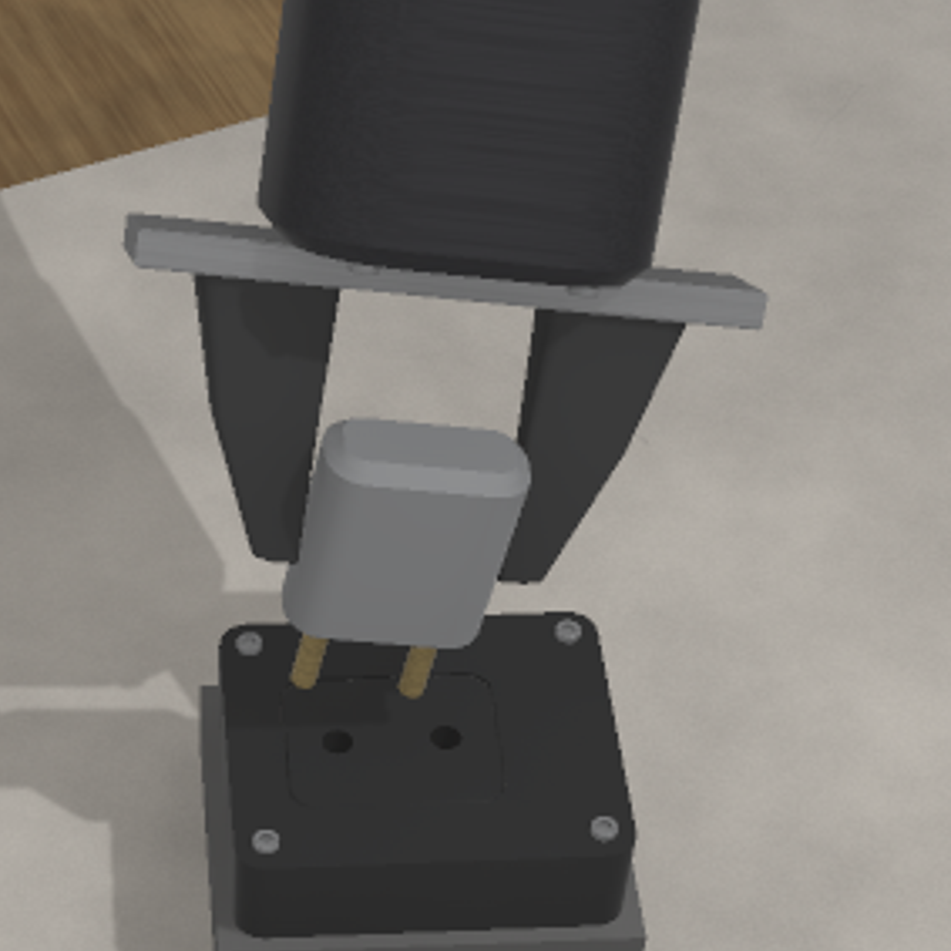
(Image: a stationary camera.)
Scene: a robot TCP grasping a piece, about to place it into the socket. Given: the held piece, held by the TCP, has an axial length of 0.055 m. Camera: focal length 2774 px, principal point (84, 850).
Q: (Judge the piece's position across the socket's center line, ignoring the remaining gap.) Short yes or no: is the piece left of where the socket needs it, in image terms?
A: Yes

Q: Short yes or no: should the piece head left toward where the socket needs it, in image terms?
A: No

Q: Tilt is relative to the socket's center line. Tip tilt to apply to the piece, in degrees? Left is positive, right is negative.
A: -10°

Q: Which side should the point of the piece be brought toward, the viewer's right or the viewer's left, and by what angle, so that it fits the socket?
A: The viewer's right, 10°

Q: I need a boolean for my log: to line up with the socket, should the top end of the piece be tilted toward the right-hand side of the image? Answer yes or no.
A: no

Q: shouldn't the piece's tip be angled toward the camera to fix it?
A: no

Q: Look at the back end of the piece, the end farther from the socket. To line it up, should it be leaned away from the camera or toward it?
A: Toward it

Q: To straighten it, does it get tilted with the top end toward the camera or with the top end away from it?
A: Top toward

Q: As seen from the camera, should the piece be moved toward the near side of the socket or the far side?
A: near
